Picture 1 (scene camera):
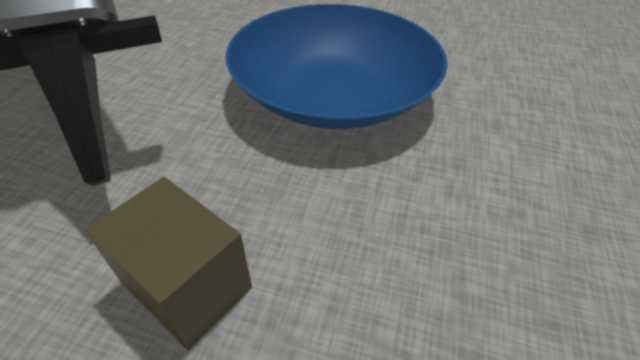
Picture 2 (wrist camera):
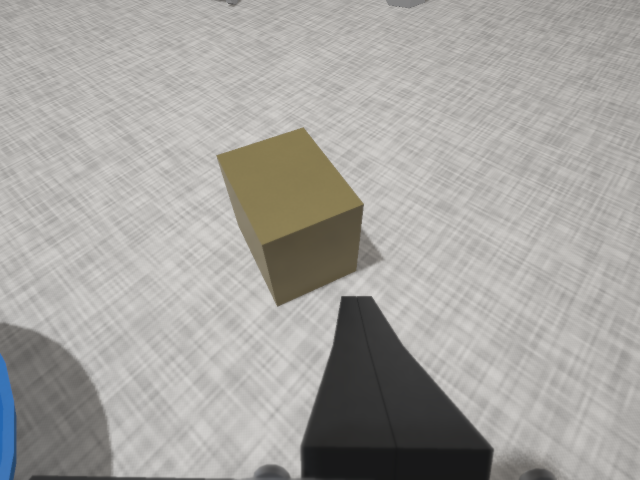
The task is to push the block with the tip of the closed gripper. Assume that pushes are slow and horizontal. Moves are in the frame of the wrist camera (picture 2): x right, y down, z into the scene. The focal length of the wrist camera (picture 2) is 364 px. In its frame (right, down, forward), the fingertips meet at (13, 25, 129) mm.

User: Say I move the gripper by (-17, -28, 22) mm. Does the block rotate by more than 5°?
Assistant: No.
